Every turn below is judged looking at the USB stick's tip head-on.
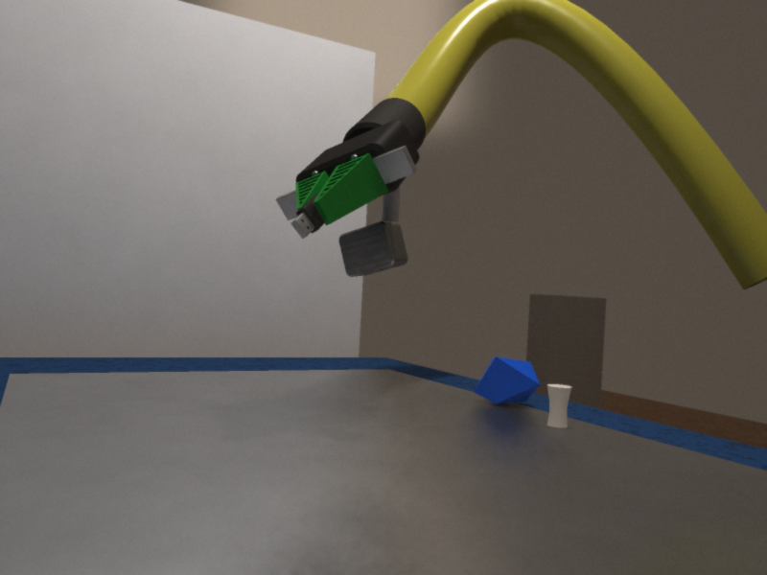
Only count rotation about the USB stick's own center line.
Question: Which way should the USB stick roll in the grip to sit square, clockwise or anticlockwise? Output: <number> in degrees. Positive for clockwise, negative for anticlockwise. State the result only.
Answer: 10
